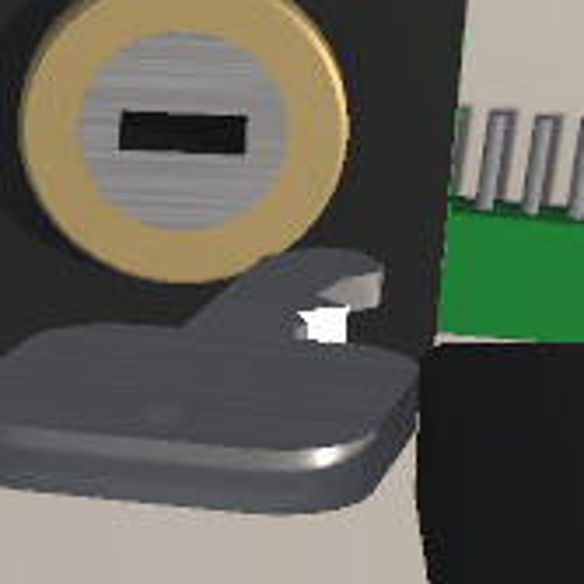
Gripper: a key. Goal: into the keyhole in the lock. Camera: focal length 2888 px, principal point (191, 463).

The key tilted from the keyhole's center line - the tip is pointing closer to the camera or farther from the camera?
farther

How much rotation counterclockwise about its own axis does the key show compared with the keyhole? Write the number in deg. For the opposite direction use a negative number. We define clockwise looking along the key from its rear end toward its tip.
+3

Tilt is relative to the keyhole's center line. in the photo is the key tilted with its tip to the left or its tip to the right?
right

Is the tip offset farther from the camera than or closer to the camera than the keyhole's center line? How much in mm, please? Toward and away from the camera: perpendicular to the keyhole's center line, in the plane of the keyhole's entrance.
farther, 1.2 mm

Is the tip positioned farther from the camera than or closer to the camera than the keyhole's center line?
farther
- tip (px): (338, 265)
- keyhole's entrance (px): (183, 133)
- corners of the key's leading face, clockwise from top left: (320, 247), (358, 250), (356, 282), (319, 279)
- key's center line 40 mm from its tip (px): (146, 456)
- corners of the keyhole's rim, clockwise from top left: (120, 110), (247, 116), (245, 155), (118, 149)
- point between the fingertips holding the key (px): (191, 429)
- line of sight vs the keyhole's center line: 19 degrees
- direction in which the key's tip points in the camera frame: [0.26, -0.28, 0.93]
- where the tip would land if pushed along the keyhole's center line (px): (323, 143)
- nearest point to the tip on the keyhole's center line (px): (182, 254)
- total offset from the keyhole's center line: 8.9 mm
